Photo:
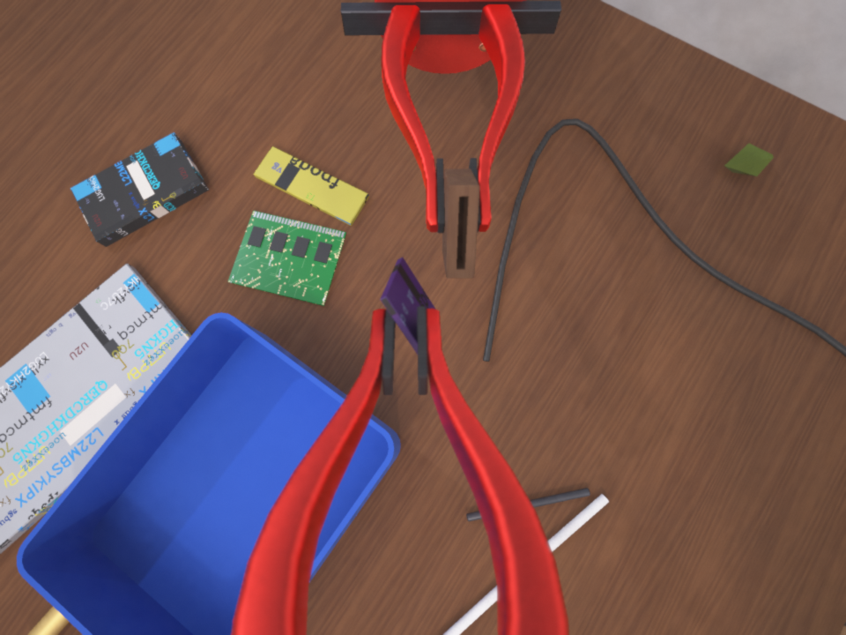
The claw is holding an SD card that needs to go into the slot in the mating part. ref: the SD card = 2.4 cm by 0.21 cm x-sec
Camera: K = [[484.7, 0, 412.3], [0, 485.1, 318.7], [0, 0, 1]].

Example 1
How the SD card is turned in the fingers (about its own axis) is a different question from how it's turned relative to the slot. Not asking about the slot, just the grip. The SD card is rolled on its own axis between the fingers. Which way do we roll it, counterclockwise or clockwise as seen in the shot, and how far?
Clockwise, 31°
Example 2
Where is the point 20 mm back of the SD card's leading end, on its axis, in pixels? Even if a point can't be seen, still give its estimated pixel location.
[411, 313]
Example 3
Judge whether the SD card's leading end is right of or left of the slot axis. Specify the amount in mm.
16.7 mm left
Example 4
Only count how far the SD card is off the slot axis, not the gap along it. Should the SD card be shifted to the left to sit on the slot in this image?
No
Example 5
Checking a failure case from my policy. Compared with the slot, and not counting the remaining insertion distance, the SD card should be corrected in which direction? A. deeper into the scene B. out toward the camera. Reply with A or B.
B
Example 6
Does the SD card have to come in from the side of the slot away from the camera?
Yes
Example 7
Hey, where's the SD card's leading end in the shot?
[418, 287]
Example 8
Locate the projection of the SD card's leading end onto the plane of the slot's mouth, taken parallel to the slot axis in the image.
[418, 284]
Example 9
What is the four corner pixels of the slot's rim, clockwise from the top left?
[459, 196], [468, 196], [465, 269], [456, 269]
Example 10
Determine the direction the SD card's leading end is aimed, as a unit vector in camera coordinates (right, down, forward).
[0.13, -0.46, 0.88]
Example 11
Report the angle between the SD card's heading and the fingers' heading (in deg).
15
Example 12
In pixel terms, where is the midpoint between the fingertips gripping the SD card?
[406, 315]
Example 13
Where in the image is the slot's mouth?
[462, 234]
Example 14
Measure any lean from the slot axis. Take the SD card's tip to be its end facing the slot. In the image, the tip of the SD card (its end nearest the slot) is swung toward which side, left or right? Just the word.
right
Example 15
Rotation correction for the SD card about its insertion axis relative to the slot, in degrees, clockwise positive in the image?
+31
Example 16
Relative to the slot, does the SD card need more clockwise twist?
Yes.
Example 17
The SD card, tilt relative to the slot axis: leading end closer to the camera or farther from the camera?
Farther
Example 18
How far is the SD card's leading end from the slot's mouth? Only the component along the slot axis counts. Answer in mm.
2.5 mm
